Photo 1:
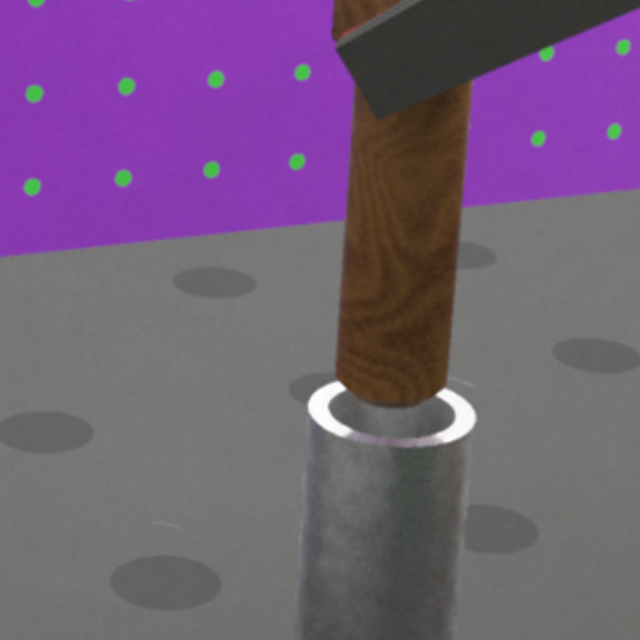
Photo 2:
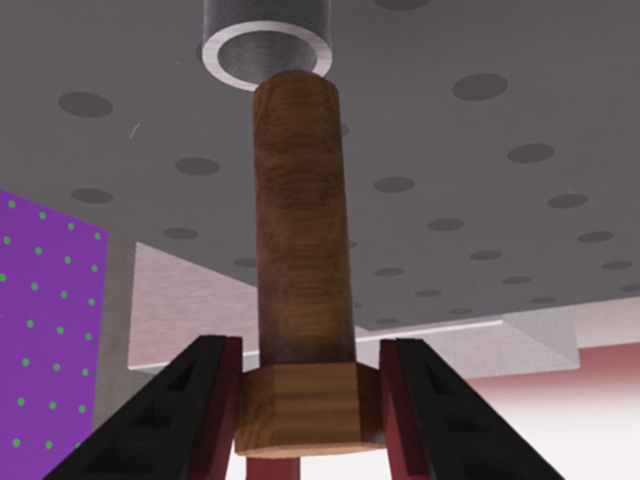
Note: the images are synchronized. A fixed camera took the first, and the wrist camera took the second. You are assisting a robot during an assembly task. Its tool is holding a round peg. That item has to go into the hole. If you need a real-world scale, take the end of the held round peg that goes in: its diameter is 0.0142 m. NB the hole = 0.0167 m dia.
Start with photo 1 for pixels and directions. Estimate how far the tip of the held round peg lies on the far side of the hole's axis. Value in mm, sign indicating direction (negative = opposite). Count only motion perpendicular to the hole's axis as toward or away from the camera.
-4.6
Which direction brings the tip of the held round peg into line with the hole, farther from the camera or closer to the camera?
Farther
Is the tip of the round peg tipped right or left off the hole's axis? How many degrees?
0°
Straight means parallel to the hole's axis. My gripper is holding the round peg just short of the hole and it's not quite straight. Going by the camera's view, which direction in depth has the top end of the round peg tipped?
Toward the camera
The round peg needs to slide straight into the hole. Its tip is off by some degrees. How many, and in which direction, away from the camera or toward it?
2 degrees, away from the camera.
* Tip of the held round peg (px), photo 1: (389, 390)
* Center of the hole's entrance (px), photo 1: (391, 410)
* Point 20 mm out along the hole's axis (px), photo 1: (403, 266)
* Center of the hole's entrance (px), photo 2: (267, 59)
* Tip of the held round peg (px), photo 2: (295, 86)
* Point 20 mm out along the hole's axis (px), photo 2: (265, 169)
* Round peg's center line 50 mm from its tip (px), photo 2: (309, 392)
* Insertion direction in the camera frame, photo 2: [-0.01, -0.95, 0.32]
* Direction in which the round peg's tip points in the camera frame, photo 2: [-0.05, -0.94, 0.32]
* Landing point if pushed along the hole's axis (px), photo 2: (295, 60)
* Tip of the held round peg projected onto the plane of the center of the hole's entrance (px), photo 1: (387, 425)
